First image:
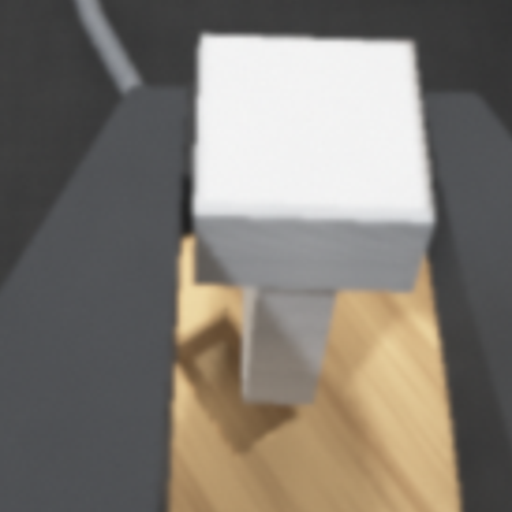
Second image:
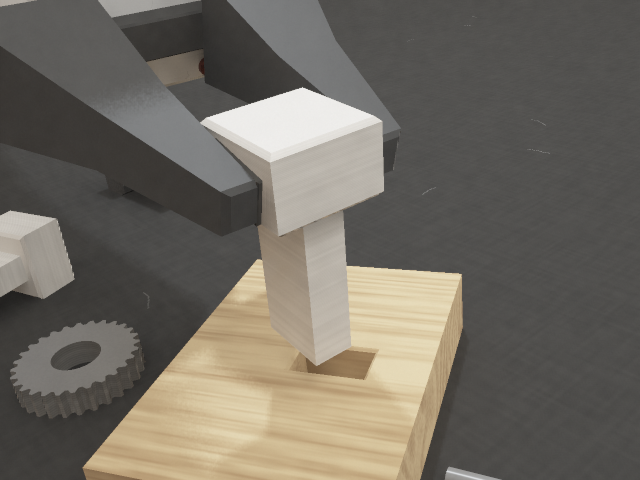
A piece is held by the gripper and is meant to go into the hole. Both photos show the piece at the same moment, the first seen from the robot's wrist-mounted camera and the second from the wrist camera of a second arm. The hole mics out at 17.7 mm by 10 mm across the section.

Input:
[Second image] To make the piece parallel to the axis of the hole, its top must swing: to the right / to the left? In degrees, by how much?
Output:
Left, 1.8°

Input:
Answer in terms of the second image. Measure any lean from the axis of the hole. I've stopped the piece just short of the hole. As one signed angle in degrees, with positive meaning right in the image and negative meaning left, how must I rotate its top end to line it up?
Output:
-1.8°

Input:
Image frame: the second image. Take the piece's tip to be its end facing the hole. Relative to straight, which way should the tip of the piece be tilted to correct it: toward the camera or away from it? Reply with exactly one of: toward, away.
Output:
toward

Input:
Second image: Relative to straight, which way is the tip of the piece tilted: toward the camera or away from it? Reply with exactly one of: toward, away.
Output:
away

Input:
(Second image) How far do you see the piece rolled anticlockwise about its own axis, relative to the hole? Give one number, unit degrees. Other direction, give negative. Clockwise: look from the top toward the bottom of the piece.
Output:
-34.7

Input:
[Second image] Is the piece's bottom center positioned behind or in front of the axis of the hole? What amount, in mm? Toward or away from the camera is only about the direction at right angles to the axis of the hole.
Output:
In front, 4.3 mm
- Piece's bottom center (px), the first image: [277, 344]
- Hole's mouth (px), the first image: [232, 380]
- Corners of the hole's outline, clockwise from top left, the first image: [168, 348], [226, 312], [297, 412], [238, 453]
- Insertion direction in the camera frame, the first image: [-0.02, 0.61, 0.79]
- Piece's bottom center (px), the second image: [310, 336]
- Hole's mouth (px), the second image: [332, 359]
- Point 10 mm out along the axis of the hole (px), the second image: [327, 322]
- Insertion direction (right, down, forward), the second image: [0.11, 0.89, 0.44]
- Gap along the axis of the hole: 9.8 mm
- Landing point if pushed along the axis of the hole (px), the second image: [315, 373]
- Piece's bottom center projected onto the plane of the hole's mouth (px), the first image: [273, 370]
